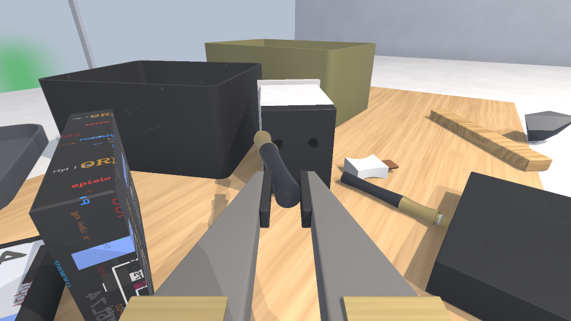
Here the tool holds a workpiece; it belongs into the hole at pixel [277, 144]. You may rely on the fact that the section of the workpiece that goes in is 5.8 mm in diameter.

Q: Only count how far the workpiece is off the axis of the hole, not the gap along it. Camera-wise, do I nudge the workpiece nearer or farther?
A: farther

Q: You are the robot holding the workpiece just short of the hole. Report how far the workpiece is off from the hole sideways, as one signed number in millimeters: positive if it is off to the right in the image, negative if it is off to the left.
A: -9.2 mm

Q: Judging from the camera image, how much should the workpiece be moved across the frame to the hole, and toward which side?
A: 9.2 mm toward the right

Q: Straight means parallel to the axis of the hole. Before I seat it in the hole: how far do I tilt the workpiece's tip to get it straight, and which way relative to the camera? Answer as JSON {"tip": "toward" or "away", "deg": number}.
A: {"tip": "toward", "deg": 6}

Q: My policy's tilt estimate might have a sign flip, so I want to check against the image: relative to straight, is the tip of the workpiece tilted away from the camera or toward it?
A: The tip is tilted away from the camera.

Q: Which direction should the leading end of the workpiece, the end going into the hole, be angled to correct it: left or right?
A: right
